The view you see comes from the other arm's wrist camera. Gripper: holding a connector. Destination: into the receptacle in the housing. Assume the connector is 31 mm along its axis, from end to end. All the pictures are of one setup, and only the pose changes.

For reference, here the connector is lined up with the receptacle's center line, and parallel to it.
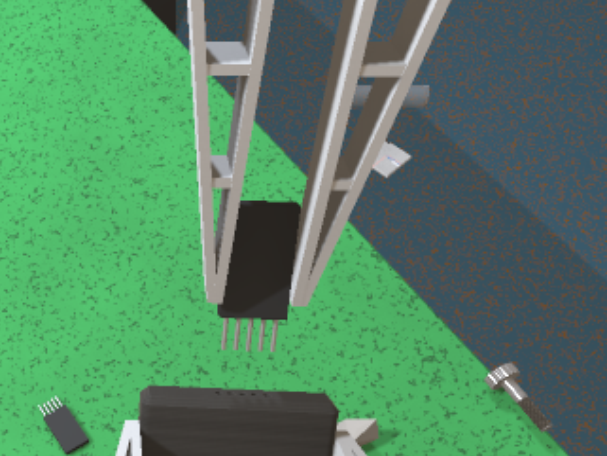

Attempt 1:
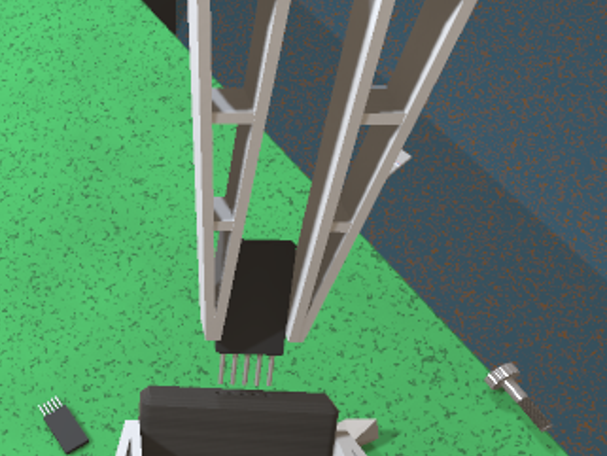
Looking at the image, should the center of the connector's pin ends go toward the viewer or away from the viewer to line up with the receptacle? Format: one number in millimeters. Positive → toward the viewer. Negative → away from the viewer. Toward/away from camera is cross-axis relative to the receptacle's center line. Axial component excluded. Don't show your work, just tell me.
0.0
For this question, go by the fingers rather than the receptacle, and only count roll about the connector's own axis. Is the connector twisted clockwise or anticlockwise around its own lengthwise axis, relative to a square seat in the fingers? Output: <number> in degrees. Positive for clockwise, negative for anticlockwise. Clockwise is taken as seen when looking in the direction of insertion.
+4
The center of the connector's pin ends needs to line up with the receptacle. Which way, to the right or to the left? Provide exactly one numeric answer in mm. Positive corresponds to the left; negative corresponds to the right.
+0.1
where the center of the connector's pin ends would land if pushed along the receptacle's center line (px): x=243, y=393

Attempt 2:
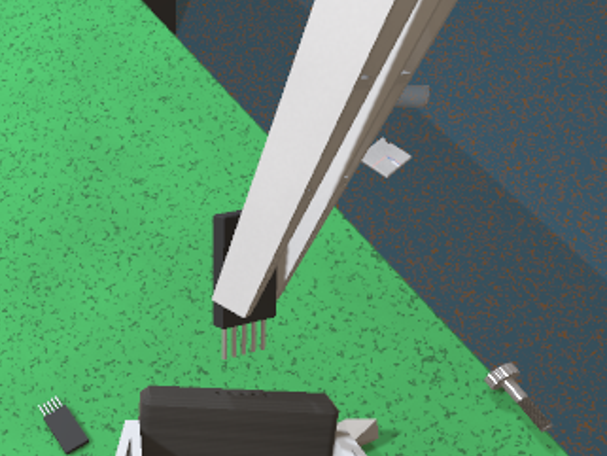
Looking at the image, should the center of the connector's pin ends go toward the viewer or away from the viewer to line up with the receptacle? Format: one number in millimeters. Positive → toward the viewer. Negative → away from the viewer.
+3.7
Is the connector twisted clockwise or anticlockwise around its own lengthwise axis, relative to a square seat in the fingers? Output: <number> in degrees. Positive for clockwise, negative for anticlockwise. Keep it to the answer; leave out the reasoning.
+29
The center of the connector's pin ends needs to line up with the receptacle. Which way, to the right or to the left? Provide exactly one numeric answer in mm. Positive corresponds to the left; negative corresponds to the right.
-0.8
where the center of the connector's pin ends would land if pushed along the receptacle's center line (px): x=240, y=387

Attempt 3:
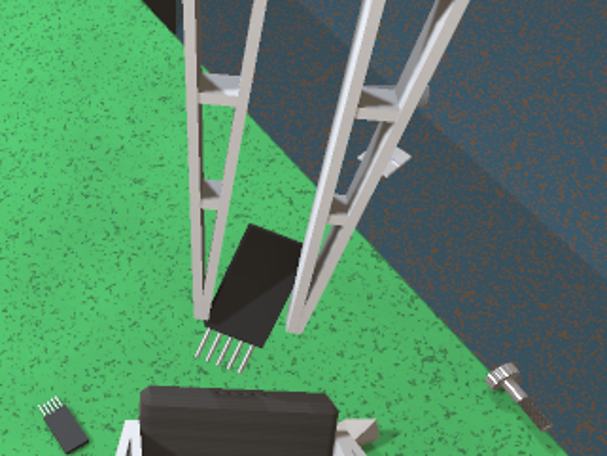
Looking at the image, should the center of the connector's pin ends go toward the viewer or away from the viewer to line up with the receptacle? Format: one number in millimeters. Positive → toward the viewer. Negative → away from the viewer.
+7.2
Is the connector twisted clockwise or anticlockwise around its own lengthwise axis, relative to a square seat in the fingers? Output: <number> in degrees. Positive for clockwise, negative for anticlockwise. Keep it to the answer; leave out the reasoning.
-8
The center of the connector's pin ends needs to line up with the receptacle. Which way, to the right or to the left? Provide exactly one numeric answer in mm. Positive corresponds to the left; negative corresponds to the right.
-5.9
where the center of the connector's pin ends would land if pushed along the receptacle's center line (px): x=216, y=379

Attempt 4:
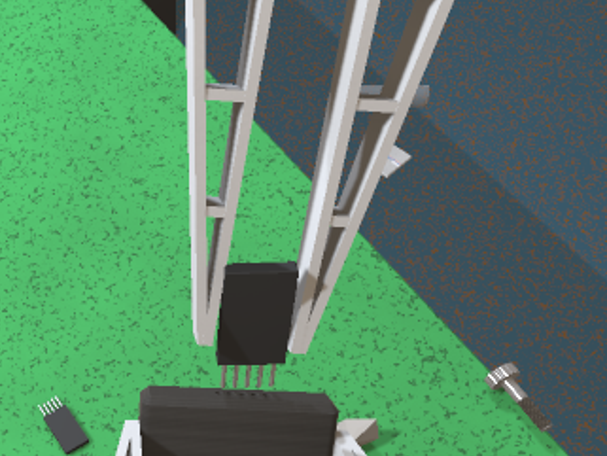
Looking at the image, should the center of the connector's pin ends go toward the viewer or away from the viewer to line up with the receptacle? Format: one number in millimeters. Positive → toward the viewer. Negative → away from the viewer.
+1.3
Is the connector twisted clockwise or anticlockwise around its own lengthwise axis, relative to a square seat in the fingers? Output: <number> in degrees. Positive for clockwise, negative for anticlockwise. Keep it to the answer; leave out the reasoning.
-1
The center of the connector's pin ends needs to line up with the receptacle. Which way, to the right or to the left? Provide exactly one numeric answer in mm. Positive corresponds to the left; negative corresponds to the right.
+0.6
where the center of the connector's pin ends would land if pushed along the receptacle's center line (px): x=246, y=391

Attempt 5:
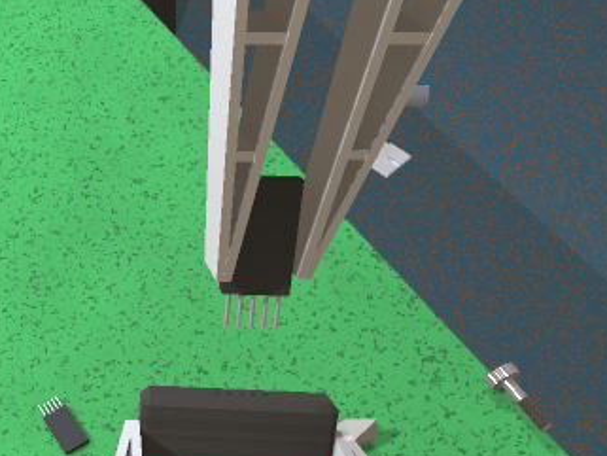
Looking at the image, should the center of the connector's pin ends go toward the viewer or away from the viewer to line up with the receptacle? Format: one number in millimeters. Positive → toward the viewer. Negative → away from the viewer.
+0.1
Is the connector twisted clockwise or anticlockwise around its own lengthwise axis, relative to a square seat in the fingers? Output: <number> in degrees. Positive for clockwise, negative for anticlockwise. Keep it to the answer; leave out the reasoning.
+13
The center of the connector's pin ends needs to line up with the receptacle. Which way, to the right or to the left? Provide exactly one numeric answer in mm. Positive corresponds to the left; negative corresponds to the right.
0.0
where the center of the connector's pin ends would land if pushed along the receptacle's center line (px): x=242, y=393

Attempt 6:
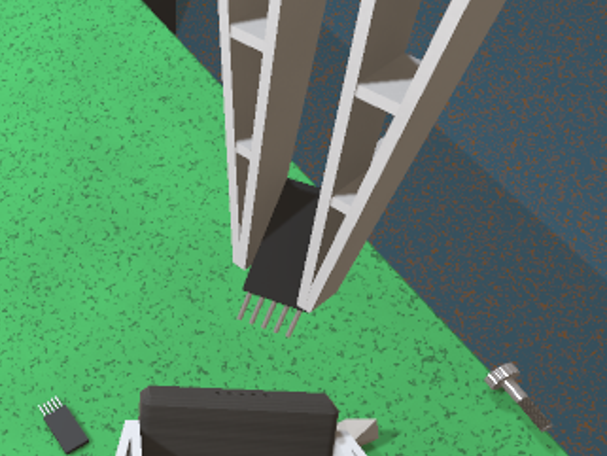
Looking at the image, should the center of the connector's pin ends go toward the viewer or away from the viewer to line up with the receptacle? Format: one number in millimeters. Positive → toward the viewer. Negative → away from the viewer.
-3.6
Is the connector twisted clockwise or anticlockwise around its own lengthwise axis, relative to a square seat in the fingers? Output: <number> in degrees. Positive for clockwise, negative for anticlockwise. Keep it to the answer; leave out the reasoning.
-29
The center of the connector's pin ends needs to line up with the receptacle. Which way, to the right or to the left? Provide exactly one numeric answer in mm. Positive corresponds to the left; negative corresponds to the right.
+2.6
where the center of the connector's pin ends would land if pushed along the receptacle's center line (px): x=255, y=401

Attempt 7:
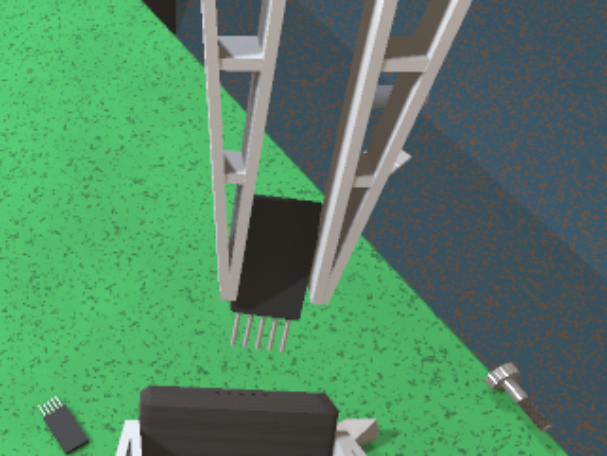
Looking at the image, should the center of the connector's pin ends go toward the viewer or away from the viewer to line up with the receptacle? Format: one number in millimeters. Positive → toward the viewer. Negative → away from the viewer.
-1.2
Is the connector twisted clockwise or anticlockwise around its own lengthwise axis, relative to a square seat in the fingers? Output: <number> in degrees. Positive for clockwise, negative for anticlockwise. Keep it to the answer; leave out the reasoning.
0
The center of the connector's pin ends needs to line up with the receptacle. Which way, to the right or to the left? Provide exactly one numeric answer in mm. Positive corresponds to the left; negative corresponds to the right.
+1.8
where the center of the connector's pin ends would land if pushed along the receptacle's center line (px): x=251, y=396
